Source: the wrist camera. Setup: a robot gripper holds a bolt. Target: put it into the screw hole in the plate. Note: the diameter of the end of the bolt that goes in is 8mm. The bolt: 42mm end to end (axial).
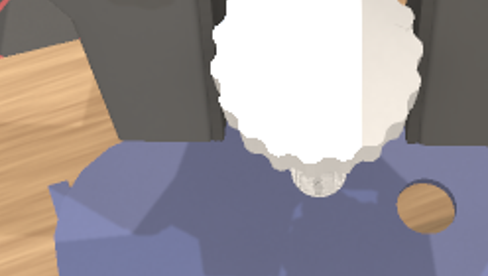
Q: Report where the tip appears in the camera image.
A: [318, 169]
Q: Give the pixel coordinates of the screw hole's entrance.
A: [426, 206]
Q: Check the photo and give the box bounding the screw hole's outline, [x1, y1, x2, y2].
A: [396, 178, 456, 233]
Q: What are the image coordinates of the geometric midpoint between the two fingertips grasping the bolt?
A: [315, 106]
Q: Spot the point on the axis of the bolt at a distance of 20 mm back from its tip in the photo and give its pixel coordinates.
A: [318, 127]
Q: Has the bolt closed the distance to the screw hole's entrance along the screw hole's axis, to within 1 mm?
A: no
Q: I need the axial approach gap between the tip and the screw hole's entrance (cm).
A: 1.34
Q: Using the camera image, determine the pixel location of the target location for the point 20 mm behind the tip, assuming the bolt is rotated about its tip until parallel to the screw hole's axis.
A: [330, 87]
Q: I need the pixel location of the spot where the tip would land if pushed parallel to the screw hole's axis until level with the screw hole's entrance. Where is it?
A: [312, 211]
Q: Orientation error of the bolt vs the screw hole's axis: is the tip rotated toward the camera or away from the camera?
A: away
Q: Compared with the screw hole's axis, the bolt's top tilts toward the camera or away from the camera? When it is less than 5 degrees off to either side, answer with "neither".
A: toward
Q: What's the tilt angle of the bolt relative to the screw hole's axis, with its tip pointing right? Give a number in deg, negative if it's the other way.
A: 0.0
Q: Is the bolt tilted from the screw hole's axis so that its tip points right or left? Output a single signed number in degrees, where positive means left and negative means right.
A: 0.0
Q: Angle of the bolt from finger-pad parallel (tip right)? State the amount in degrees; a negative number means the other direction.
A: 0.5
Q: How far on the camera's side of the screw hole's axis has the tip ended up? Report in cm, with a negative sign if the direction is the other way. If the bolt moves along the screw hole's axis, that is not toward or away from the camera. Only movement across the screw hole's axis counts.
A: 0.64
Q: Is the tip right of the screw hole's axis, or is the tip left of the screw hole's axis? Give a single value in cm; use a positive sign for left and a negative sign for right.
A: 1.67
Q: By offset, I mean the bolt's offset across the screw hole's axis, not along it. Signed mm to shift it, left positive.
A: -16.7 mm
